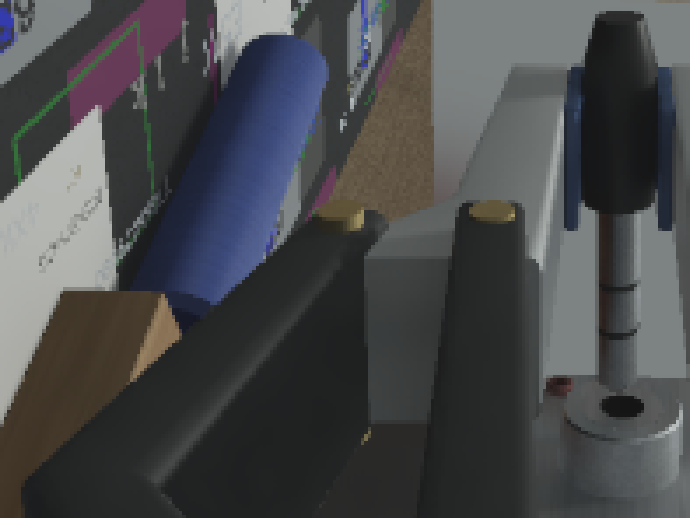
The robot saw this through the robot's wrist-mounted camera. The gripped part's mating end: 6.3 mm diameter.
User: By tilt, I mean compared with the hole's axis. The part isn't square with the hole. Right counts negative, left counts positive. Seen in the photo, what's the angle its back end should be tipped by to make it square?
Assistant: -2°
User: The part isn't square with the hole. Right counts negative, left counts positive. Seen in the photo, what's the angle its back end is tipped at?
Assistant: 2°
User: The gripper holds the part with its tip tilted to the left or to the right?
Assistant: The tip is tilted to the right.
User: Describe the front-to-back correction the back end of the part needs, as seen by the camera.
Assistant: Leaning away from the camera
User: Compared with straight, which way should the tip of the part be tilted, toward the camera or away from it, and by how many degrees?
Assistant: Toward the camera, 5°
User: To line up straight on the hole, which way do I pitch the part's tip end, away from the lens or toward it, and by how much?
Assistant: Toward the lens, 5°
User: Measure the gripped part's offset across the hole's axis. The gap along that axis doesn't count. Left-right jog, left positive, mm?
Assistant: -1 mm
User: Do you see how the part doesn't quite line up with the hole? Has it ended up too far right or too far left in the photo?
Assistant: It's ended up too far left.
